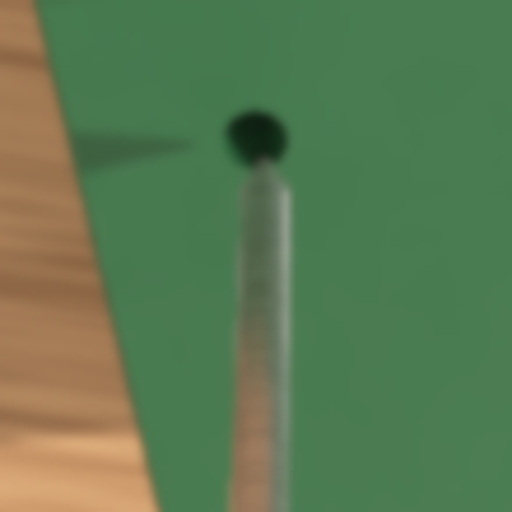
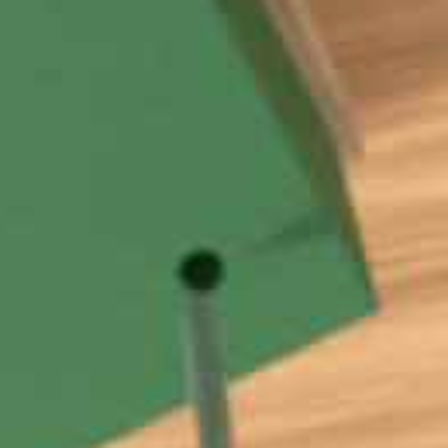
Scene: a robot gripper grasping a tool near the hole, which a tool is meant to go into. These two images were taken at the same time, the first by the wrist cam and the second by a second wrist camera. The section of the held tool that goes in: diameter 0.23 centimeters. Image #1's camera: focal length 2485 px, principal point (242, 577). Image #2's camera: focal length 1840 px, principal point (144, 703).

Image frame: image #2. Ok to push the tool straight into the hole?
Yes. It's lined up and straight, so push it straight in.
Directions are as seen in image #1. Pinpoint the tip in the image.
(264, 160)
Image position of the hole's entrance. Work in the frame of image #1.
(255, 140)
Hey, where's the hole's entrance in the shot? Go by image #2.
(201, 271)
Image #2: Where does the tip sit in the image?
(198, 291)
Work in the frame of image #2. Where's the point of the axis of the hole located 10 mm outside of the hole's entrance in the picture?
(211, 346)
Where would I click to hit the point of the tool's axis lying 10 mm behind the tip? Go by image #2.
(207, 368)
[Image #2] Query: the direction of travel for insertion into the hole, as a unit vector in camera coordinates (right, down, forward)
[-0.04, -0.66, 0.75]
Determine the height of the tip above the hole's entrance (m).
0.0023
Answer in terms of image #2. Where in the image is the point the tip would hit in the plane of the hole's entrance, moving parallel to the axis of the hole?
(196, 275)
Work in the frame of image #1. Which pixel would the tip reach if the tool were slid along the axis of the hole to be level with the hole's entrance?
(264, 138)
